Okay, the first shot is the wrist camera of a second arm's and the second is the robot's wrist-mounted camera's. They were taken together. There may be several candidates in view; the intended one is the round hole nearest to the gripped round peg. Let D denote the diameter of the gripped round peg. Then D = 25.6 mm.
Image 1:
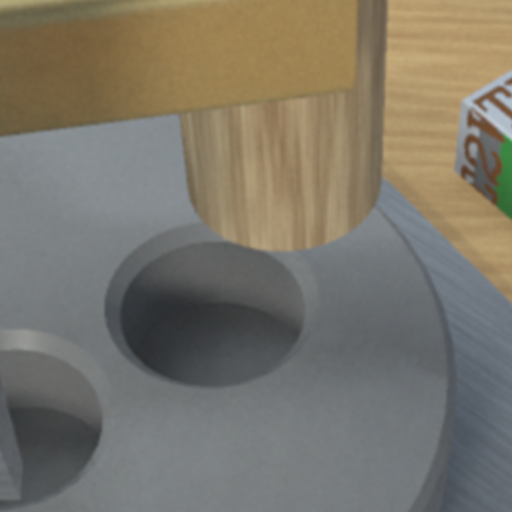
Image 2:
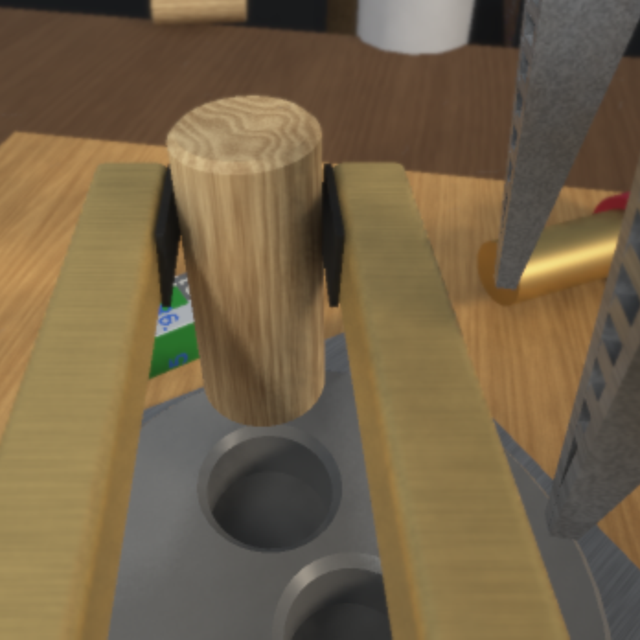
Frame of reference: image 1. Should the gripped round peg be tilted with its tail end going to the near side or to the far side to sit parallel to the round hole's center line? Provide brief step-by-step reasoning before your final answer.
If it were straight, the gripped round peg would be seen about 46° from end-on
It's seen about 48° from end-on
Its tail end leans 48 - 46 = 2° to the far side, so its leading end points to the near side
Final answer: Near side

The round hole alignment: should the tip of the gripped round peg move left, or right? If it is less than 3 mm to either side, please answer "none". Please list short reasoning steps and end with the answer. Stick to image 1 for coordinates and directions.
Leading end at (284, 189), round hole at (211, 302)
Gap along the axis ≈ 19.0 mm
Pushed straight in, it lands at (287, 288)
Its miss has a component of 76.6 px right
Scale that way ≈ 6.93 px/mm
Offset = 76.6 / 6.93 = 11.1 mm
Final answer: Left

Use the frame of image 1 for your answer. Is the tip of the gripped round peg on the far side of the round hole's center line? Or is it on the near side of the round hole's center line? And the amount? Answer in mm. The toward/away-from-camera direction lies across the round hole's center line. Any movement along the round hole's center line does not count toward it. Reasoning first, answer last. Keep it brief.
Image 1: leading end at (284, 189), round hole at (211, 302)
Image 2: leading end at (264, 381), round hole at (269, 482)
Let g be the gap along the axis, d the offset away from image 1's camera, and s the offset to the right in image 1
s ≈ 11.0 mm
In image 1 it looks 13.6 mm out along the axis: 0.66 g + 0.75 d - 0.03 s = 13.6
In image 2 it looks -0.8 mm across the axis (right is positive): -1.0 d + 0.09 s = -0.8
Solving: g = 19.1 mm, d = 1.8 mm
Final answer: 1.8 mm to the far side
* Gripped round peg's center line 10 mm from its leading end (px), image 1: (282, 126)
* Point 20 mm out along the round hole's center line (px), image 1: (201, 197)
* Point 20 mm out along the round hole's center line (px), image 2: (268, 421)
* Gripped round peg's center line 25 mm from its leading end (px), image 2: (256, 292)
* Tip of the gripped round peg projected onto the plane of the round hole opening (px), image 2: (265, 438)

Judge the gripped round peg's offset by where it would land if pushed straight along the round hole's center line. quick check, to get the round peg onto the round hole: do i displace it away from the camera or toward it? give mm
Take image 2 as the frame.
toward the camera, 11.2 mm
